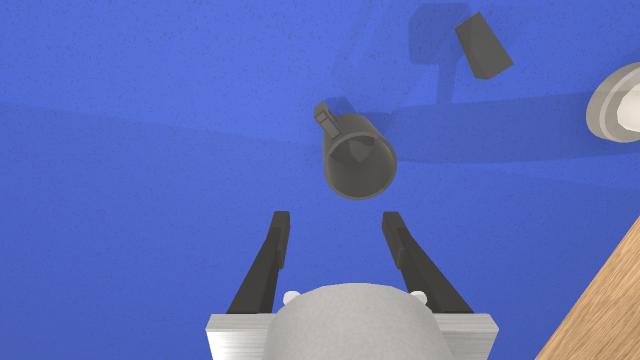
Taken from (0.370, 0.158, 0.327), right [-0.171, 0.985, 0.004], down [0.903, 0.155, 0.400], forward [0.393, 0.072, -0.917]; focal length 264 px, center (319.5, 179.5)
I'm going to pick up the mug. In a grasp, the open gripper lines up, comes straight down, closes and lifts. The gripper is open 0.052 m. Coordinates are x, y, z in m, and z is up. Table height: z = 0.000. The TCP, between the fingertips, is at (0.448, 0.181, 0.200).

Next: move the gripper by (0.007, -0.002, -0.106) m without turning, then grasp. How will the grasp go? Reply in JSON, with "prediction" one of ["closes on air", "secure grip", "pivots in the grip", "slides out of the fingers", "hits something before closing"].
{"prediction": "secure grip"}
